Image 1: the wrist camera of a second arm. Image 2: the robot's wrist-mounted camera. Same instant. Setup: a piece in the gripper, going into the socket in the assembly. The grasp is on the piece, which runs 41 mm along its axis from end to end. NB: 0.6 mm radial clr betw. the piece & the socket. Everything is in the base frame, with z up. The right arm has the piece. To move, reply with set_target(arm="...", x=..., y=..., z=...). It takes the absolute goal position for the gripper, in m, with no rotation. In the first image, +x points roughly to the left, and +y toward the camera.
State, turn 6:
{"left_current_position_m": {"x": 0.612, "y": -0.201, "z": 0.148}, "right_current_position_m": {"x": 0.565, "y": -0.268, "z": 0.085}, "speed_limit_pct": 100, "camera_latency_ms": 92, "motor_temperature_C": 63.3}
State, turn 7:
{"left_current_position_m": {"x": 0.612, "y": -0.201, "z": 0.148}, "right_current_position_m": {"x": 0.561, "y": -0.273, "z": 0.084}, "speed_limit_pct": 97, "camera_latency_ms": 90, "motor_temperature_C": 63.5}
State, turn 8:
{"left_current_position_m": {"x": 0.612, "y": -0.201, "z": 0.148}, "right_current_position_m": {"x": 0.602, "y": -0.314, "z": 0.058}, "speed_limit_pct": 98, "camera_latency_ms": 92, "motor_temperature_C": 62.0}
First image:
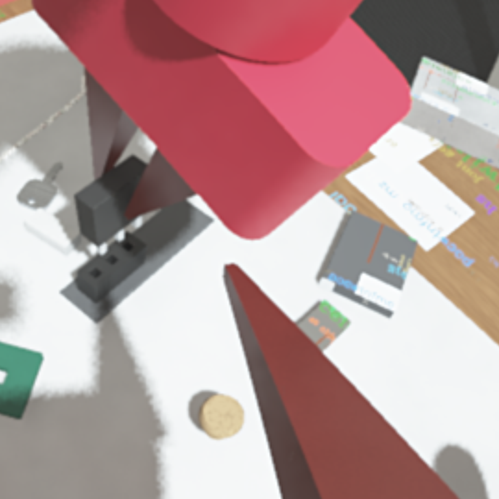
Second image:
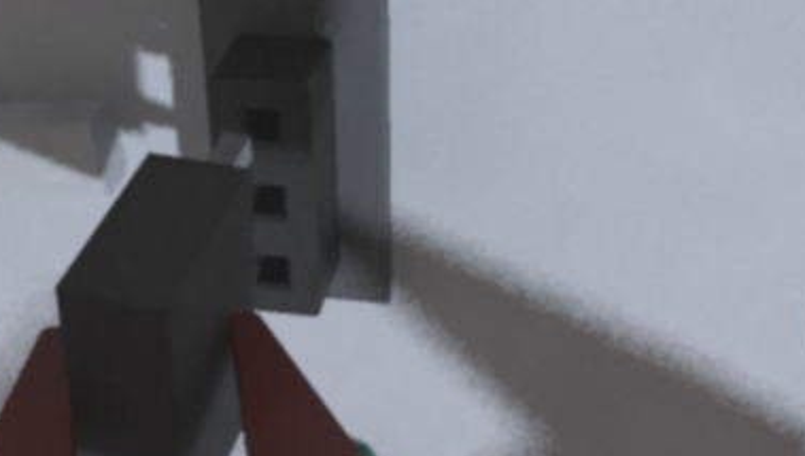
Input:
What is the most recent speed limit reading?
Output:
98%
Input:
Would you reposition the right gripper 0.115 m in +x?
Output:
set_target(arm="right", x=0.717, y=-0.314, z=0.058)
